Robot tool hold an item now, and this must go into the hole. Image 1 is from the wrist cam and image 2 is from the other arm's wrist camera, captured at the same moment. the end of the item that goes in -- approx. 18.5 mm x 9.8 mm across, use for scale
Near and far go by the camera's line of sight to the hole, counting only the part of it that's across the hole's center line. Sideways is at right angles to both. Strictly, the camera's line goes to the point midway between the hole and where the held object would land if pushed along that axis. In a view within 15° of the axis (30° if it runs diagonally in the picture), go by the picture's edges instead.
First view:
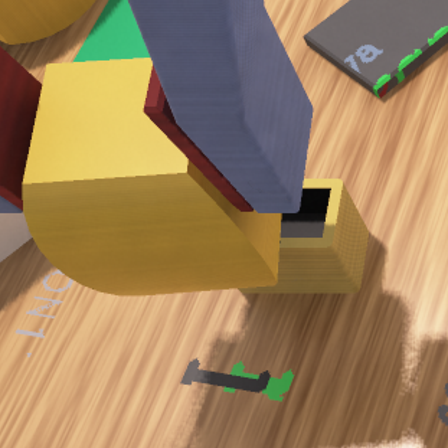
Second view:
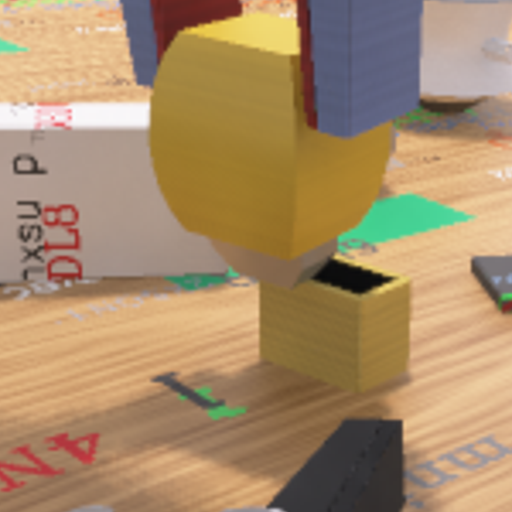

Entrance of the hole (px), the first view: x=272, y=212
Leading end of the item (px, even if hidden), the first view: x=234, y=262
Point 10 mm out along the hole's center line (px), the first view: x=250, y=179
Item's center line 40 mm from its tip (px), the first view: x=115, y=117
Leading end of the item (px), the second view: x=273, y=275
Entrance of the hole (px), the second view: x=335, y=272
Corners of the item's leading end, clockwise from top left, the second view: x=234, y=272, x=256, y=261, x=312, y=278, x=290, y=289
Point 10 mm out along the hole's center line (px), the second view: x=336, y=217
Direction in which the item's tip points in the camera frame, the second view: [-0.09, 0.89, 0.44]
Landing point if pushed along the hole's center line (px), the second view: x=273, y=283
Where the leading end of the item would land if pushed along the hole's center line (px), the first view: x=237, y=266
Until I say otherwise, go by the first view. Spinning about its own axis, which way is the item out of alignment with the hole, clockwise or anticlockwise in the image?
It's out anticlockwise.
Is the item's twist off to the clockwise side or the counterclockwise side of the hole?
counterclockwise
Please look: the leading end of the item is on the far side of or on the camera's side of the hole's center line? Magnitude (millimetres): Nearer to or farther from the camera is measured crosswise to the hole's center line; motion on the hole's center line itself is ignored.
Camera's side, 6.0 mm
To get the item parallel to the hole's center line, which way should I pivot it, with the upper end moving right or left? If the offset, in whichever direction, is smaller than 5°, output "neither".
neither
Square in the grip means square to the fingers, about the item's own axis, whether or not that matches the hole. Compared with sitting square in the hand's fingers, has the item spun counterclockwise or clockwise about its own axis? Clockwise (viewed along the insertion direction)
Counterclockwise
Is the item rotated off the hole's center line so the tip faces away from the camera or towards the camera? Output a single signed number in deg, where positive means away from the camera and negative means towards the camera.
2
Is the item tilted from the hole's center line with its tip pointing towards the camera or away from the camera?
Away
